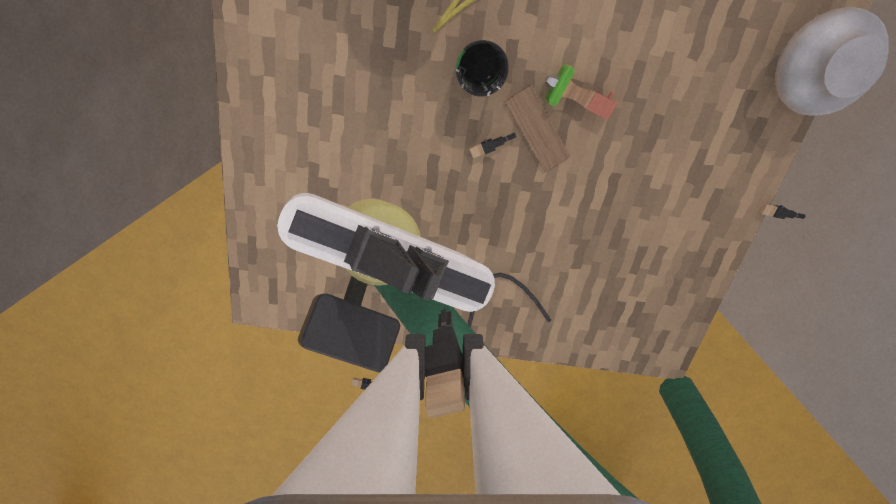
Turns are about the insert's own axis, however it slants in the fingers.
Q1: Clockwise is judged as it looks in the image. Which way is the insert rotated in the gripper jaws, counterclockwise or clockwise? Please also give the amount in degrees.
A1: Counterclockwise, 17 degrees

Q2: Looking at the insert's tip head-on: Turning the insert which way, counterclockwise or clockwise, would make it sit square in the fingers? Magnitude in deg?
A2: Counterclockwise, 17 degrees

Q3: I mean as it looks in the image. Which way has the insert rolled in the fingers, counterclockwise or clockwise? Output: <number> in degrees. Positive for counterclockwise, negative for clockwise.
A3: 17
